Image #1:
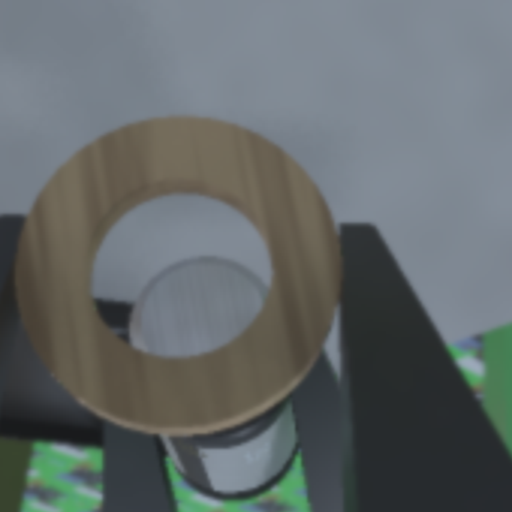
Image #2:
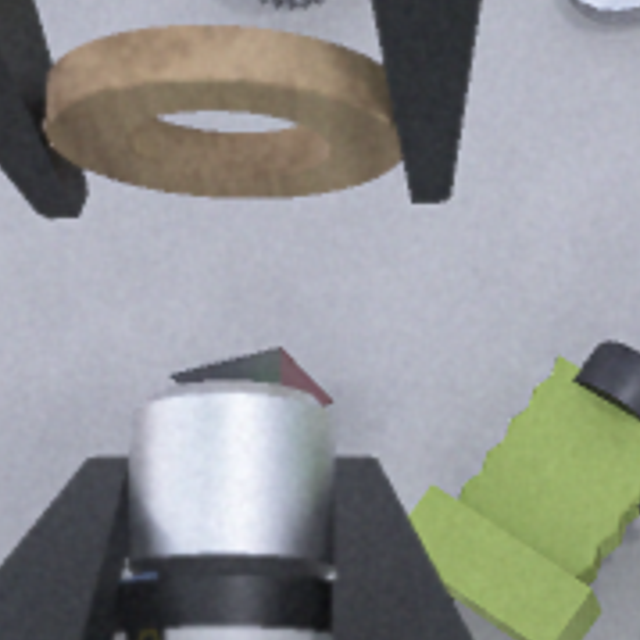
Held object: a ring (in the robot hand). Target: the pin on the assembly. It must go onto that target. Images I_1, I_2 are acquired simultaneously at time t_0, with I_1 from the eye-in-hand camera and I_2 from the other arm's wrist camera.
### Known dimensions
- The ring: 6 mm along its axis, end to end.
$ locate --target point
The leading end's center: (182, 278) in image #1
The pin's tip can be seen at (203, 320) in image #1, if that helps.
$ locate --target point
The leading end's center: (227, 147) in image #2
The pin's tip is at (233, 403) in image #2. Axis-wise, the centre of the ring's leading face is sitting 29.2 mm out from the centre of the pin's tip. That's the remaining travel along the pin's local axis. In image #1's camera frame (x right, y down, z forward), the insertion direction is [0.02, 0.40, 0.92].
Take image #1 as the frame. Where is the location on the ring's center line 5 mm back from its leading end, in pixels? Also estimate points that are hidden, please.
(179, 267)
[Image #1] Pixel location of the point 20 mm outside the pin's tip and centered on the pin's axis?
(189, 271)
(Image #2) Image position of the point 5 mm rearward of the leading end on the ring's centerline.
(229, 105)
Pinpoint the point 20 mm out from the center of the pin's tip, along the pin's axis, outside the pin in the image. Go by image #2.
(236, 238)
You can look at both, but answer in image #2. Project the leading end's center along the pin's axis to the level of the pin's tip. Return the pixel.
(223, 392)
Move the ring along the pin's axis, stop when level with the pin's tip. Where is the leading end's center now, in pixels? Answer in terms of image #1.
(202, 349)
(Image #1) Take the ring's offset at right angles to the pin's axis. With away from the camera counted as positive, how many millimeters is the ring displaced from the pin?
-5 mm
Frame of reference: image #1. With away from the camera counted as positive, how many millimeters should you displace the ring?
5 mm
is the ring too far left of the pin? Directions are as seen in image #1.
yes
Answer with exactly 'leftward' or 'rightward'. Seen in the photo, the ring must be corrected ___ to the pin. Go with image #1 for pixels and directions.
rightward
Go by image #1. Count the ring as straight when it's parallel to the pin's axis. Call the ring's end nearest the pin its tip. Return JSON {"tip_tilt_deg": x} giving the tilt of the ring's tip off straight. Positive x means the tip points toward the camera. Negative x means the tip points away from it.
{"tip_tilt_deg": -6}
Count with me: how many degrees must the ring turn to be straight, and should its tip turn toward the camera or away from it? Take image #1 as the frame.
6 degrees, toward the camera.
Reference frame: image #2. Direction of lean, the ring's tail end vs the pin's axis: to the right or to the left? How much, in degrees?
1° right
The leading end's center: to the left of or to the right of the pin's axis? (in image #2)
Left
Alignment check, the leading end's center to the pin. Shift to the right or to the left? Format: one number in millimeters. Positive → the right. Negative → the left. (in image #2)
1
